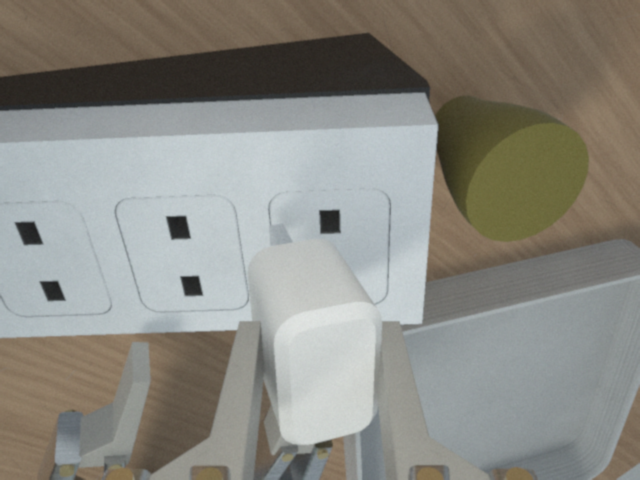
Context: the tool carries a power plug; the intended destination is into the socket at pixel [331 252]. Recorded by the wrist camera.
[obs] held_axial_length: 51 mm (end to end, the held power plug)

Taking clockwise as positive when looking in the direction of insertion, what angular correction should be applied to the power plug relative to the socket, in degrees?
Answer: -3°

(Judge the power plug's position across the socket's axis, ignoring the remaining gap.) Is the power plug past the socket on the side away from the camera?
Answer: Yes

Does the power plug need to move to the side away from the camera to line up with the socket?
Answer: No

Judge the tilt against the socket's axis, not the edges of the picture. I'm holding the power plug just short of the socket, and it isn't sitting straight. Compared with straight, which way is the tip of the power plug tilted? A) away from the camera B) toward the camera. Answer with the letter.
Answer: A

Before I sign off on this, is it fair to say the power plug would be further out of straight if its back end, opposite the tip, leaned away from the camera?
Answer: No

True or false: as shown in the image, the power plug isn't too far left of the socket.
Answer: False

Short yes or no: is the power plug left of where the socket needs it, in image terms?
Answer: Yes

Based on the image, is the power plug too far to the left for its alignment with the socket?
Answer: Yes

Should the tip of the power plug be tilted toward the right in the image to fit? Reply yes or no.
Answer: yes

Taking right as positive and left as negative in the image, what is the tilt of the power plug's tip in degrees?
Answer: -17°
